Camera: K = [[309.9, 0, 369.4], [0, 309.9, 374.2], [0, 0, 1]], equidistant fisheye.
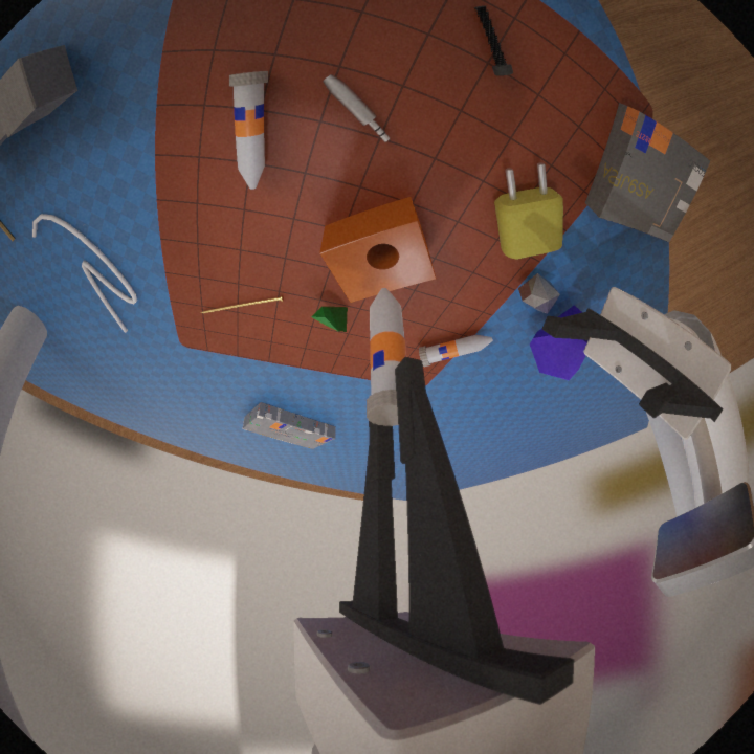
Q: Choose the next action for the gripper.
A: It's lined up and straight, so guide it straight in.
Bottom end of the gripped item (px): (384, 290)
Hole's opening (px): (382, 257)
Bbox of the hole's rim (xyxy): [366, 243, 399, 269]
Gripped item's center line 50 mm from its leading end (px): (390, 383)
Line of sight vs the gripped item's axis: 42 deg
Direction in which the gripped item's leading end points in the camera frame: [-0.01, -0.84, 0.54]
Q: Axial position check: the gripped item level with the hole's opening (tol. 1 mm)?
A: No
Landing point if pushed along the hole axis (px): (381, 257)
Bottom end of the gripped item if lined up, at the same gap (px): (385, 290)
